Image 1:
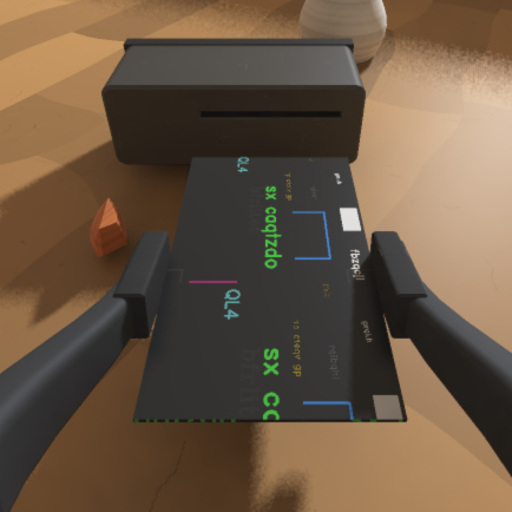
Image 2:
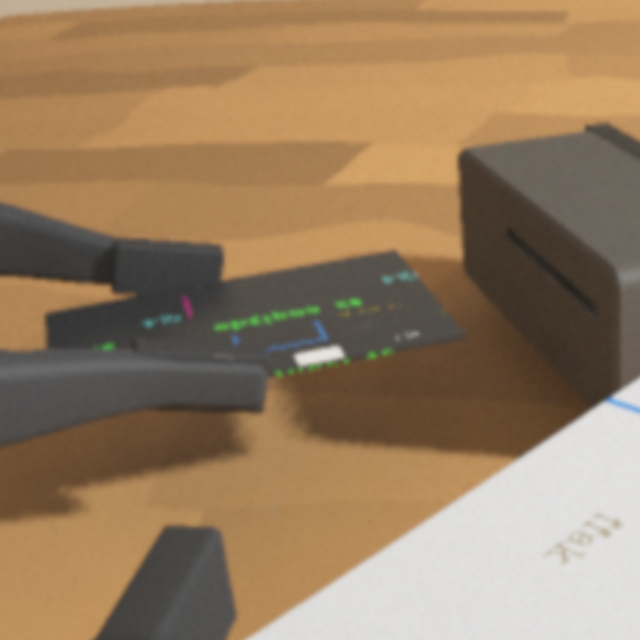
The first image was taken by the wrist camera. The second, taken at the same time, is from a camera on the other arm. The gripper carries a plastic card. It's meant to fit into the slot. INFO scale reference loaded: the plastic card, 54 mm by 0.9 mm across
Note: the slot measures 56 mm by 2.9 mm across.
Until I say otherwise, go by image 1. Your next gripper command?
It's lined up and straight, so slide it straight in.
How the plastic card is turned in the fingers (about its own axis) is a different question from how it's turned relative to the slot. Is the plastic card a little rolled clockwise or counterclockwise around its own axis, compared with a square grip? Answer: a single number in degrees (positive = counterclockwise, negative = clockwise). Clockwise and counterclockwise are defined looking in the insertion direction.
0
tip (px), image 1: (270, 158)
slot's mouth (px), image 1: (270, 115)
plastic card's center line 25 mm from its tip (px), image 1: (270, 207)
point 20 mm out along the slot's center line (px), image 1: (270, 144)
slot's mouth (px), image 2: (546, 268)
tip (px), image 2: (428, 290)
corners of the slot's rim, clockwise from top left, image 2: (504, 225), (596, 307), (596, 319), (504, 236)
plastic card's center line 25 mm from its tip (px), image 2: (320, 310)
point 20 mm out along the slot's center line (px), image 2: (464, 283)
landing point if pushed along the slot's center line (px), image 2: (546, 268)
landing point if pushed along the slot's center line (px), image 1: (270, 115)
